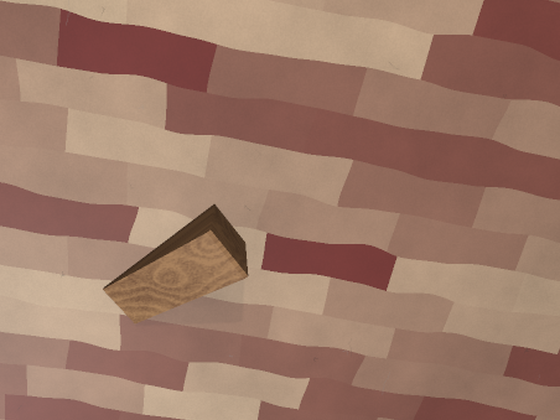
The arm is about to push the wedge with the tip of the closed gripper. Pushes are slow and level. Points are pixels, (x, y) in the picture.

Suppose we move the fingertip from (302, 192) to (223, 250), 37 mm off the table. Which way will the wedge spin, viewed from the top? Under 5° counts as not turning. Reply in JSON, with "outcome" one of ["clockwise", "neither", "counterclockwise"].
{"outcome": "neither"}
